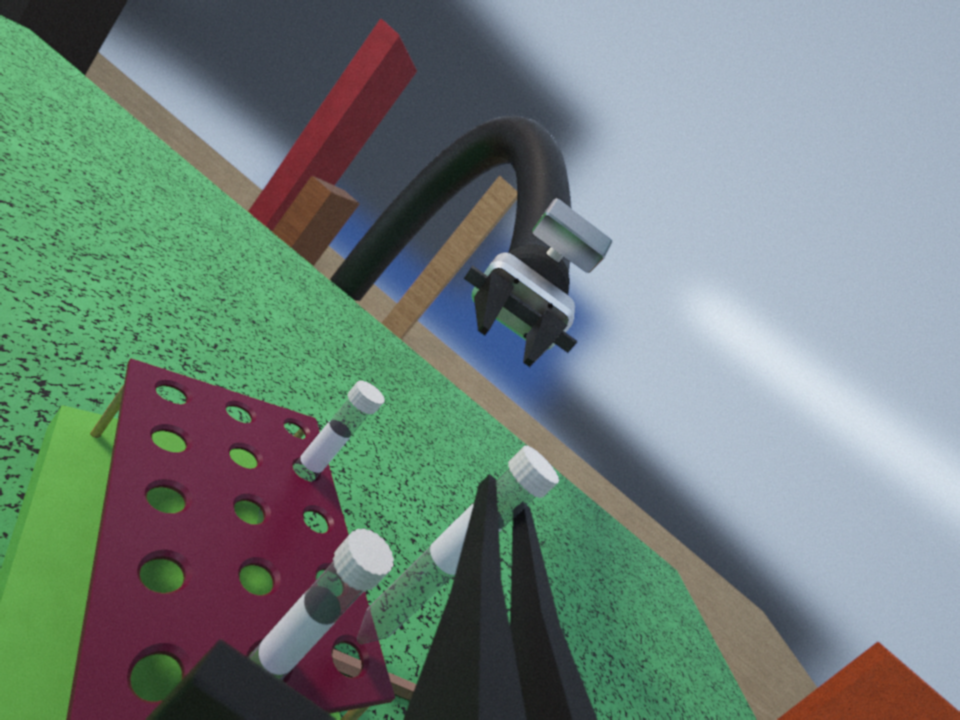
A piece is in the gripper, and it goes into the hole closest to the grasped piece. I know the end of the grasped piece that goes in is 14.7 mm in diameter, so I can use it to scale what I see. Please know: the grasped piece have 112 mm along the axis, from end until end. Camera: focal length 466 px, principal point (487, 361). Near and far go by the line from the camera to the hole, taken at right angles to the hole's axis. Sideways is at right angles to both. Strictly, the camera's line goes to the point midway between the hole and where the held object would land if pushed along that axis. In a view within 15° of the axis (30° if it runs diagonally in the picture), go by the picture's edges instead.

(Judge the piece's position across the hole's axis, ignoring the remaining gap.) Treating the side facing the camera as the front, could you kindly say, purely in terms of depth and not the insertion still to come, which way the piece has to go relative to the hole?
Toward the front
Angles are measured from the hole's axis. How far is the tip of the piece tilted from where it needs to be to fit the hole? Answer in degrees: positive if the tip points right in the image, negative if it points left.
-2°
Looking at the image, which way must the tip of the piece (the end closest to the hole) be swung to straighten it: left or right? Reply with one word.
right
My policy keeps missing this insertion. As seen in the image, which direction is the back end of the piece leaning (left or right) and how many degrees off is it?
Right, 2 degrees
